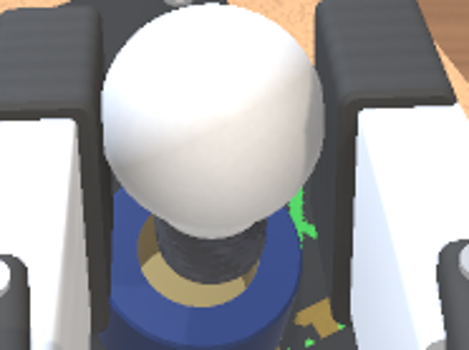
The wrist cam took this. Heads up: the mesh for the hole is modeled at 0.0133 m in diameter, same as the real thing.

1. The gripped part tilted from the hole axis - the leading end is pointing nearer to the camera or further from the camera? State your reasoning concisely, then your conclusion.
If it were straight, the gripped part would be seen about 28° from end-on
It's seen about 25° from end-on
Its back end leans 28 - 25 = 3° nearer to the camera, so its leading end points further from the camera
Answer: further
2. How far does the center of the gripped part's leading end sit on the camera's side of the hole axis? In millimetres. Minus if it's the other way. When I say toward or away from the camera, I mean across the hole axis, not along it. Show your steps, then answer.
Leading end at (210, 235), hole at (198, 250)
Gap along the axis ≈ 3.3 mm
Pushed straight in, it lands at (207, 249)
Its miss has a component of 2.4 px further from the camera
Scale that way ≈ 8.32 px/mm
Offset = 2.4 / 8.32 = 0.3 mm
Answer: -0.3
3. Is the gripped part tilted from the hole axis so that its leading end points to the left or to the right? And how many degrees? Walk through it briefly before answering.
Leading end at (210, 235)
30 mm back along its center line: (212, 87)
If it were straight, that would be at (240, 77)
The difference has a component of 26.0 px to the left
At about 11.47 px/mm, that's 26.0 / 11.47 = 2.3 mm
Its back end leans asin(2.3 / 30) = 4° that way, so its leading end points to the right
Answer: 4° right
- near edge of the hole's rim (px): (187, 305)
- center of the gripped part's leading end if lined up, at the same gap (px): (201, 235)
